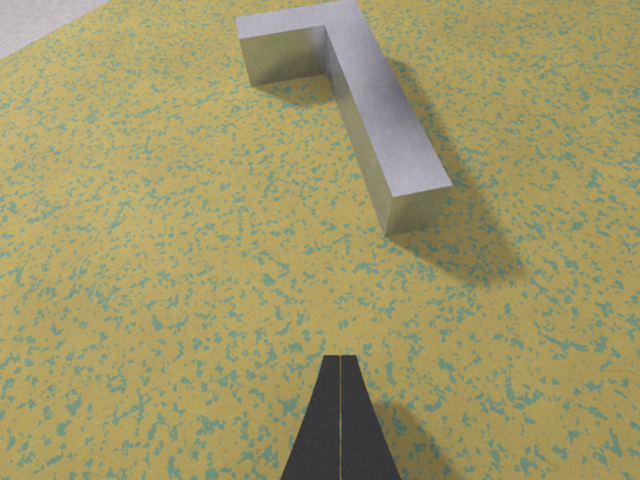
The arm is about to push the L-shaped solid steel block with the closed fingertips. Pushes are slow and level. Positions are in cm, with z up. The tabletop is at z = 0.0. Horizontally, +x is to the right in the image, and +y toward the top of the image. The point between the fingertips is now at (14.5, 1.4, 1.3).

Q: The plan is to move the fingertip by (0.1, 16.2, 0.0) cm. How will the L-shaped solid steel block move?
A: It slides along with almost no turn.

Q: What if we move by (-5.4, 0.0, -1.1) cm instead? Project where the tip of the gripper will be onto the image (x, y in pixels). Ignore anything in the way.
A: (200, 368)

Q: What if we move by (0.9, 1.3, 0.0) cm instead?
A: (364, 323)
